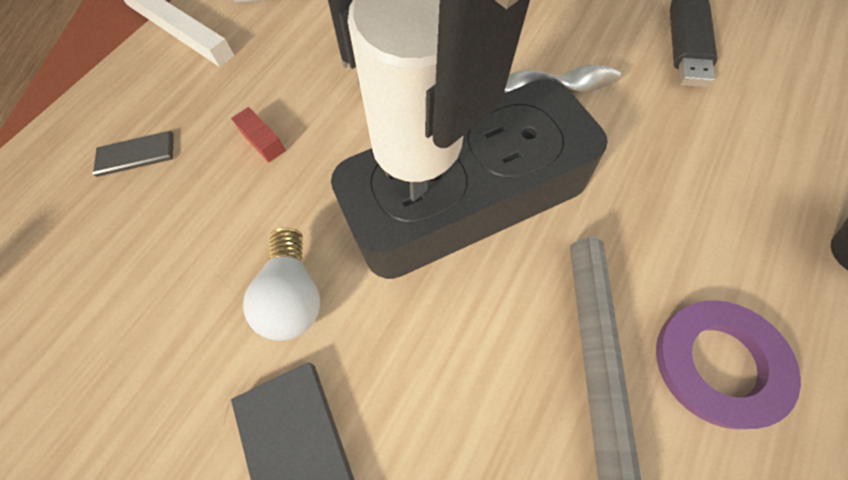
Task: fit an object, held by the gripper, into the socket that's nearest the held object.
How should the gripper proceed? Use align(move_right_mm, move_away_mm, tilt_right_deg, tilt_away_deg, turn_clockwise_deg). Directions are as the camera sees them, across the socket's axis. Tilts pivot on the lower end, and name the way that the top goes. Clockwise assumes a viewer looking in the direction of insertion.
align(0.2, -0.1, -4, 6, 18)
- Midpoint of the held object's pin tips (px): (417, 173)
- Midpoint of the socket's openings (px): (418, 180)
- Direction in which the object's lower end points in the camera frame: [0.00, 0.32, 0.95]
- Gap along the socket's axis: 4.0 mm
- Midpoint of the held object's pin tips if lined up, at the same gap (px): (417, 173)
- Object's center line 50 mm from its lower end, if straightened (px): (400, 47)
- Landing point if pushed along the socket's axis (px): (418, 180)
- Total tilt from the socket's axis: 7.2 deg
